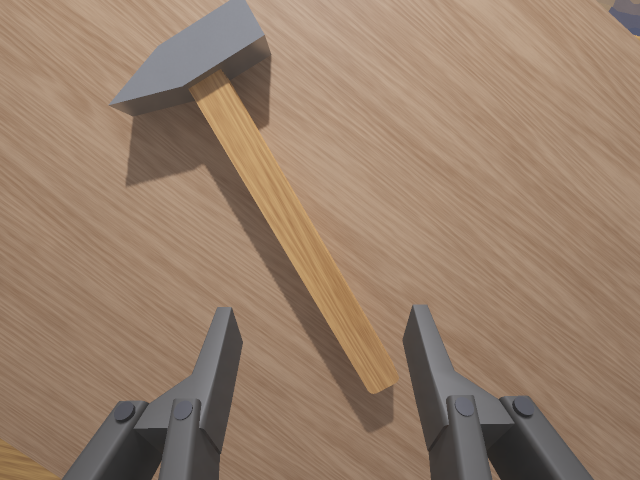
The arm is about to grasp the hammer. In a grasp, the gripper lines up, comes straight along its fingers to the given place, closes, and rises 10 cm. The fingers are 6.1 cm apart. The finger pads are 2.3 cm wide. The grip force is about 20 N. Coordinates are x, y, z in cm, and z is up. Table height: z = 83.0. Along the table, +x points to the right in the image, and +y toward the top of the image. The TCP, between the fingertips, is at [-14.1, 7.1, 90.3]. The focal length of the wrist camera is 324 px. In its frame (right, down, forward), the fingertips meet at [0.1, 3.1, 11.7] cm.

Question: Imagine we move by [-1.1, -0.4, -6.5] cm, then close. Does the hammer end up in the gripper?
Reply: No.
